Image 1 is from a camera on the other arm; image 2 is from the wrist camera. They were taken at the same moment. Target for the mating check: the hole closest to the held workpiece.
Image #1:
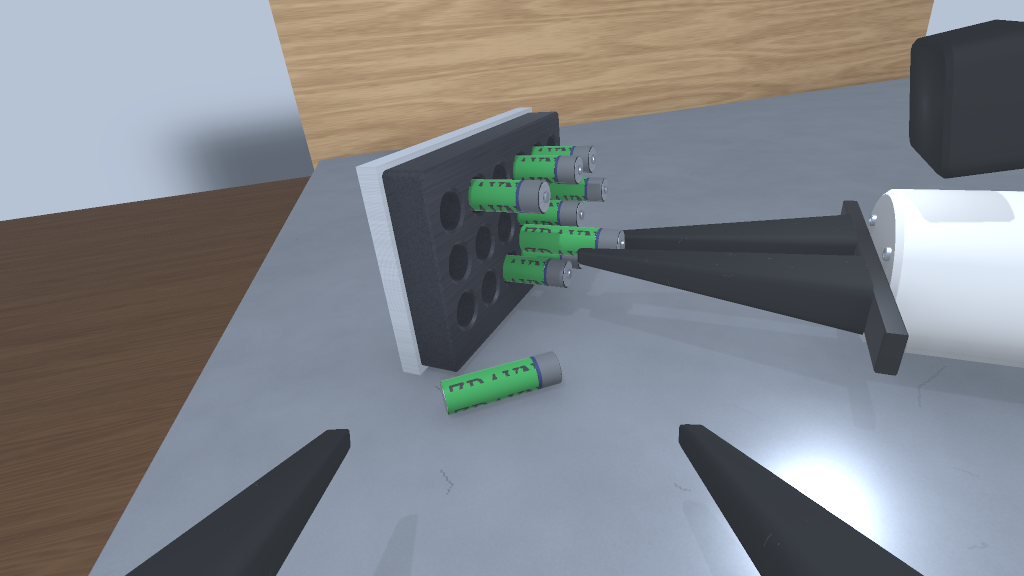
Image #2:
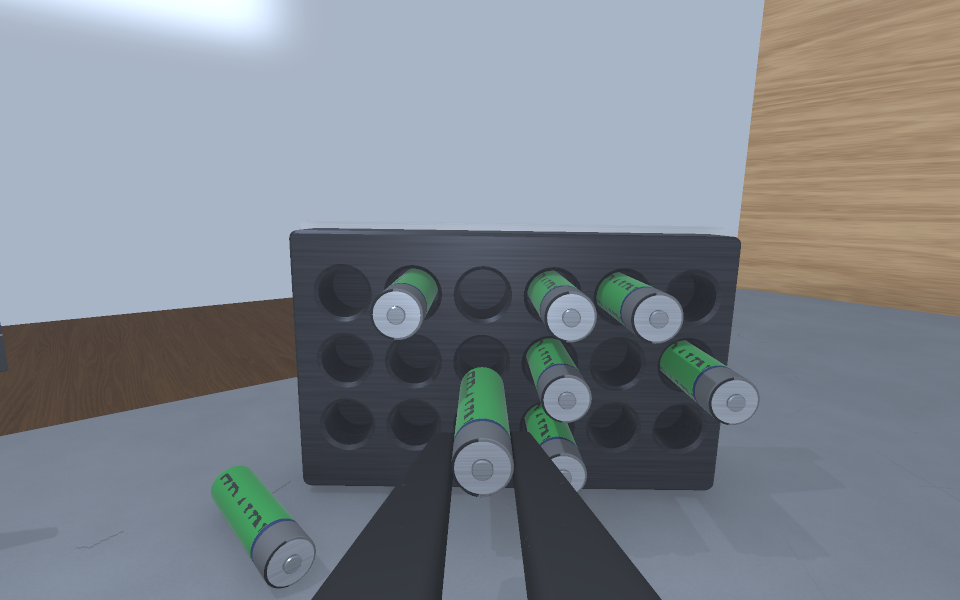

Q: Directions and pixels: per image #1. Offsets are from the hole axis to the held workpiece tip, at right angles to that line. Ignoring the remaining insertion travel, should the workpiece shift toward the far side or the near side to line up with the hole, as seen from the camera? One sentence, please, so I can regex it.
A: It should shift toward the near side.

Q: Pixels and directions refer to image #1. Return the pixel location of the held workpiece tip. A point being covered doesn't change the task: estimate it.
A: (524, 237)

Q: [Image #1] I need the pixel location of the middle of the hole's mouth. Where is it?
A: (506, 226)

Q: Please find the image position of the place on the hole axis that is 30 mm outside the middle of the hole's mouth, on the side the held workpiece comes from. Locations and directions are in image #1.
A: (561, 229)

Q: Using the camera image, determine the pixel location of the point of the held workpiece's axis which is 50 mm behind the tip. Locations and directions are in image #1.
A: (621, 244)

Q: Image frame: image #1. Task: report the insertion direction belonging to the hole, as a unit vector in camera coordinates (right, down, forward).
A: [-0.90, -0.11, 0.42]

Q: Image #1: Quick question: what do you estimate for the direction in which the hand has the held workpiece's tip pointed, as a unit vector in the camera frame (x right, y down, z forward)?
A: [-0.90, -0.11, 0.42]

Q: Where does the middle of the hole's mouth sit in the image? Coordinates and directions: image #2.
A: (481, 362)

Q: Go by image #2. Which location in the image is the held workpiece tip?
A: (482, 387)

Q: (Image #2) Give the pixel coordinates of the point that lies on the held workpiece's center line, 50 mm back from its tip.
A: (482, 468)

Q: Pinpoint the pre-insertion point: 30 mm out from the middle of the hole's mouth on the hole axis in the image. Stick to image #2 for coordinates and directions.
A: (482, 395)

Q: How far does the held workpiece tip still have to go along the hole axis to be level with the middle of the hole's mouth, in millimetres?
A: 9 mm

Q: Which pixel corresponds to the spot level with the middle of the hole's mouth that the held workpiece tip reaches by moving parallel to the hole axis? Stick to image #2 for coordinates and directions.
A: (481, 377)

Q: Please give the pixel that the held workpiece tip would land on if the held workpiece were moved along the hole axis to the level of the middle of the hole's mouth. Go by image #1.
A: (507, 236)
